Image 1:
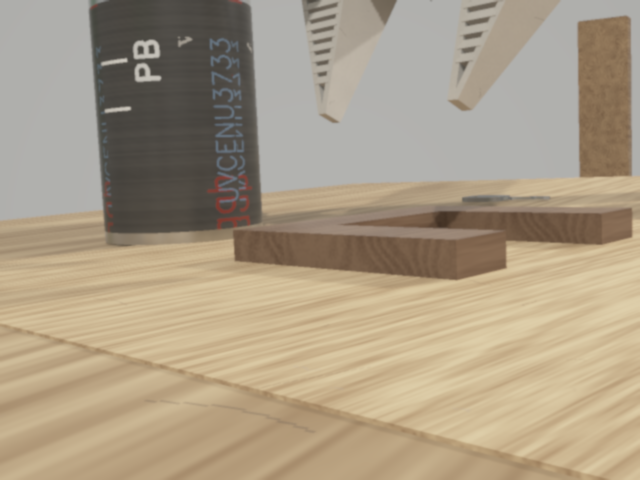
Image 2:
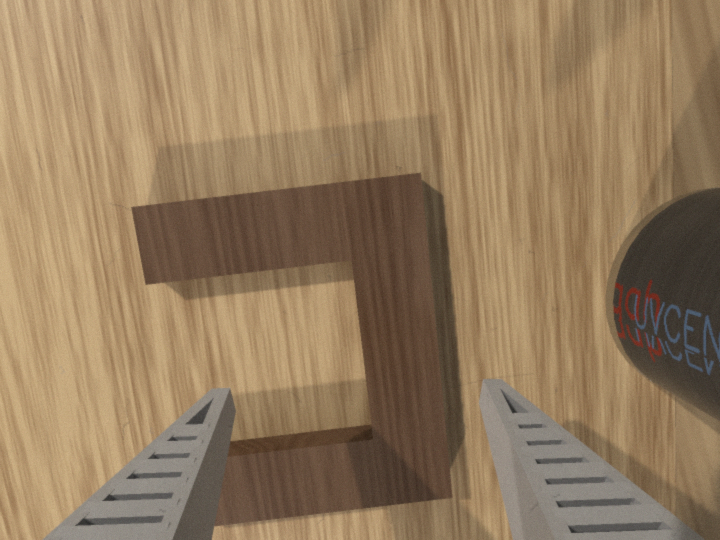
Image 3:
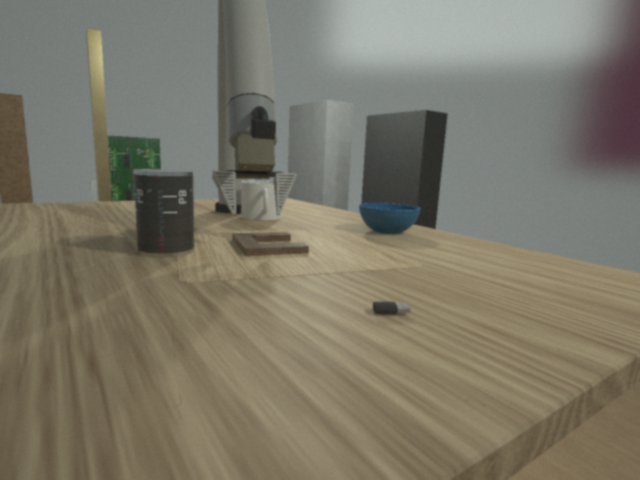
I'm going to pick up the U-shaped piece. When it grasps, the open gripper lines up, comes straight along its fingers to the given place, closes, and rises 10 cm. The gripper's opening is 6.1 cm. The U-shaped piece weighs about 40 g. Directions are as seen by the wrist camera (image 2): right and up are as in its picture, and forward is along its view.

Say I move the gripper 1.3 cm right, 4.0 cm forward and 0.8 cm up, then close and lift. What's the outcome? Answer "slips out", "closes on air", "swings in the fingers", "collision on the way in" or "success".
success
